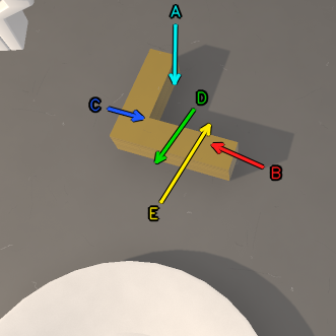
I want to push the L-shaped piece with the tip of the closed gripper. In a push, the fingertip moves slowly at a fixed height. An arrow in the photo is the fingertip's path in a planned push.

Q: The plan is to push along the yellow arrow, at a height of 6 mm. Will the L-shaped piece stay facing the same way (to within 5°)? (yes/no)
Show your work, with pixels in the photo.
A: The push goes from (161, 202) to (209, 125).
In the photo, it goes mostly up.
The center of mass is at (166, 123). Projected to the push's height, it's at (167, 127).
The push's line passes right of the center of mass.
Pushing up, right of the center of mass, turns it counterclockwise.
Answer: no
